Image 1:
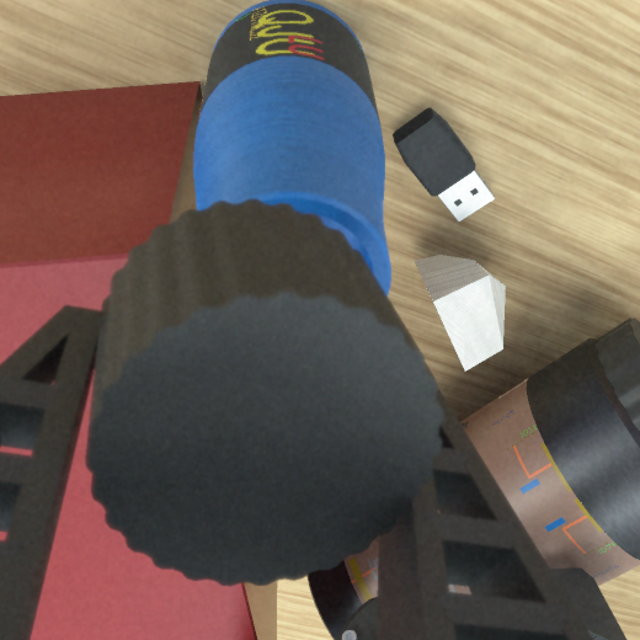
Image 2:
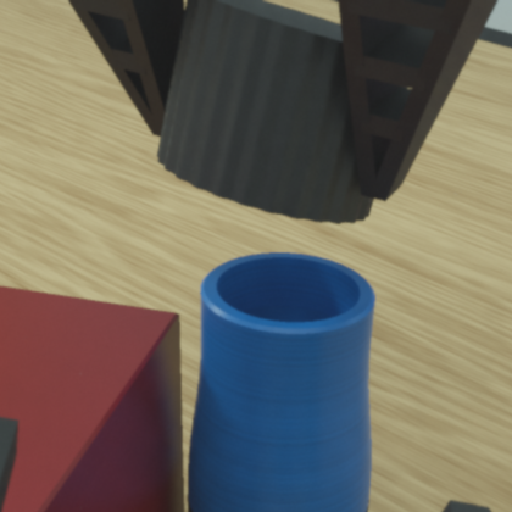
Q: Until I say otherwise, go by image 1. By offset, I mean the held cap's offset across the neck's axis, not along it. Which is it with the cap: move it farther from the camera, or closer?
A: Move it farther from the camera, 4.0 mm.

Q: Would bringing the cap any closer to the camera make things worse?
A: Yes

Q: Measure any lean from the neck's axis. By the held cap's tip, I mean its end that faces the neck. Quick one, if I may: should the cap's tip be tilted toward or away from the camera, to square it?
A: Toward

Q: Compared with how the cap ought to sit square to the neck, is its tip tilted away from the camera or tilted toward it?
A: Away from the camera

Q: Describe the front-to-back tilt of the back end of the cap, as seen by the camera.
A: Leaning toward the camera

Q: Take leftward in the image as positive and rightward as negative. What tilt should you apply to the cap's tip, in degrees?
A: -8°

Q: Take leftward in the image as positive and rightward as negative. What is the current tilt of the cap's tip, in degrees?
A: 8°

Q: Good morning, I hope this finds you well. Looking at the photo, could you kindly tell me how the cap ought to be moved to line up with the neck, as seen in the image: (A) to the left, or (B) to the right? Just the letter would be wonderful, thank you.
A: B

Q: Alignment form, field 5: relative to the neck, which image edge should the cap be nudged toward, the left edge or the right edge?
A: Right edge

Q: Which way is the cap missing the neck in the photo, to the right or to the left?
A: It's missing it to the left.
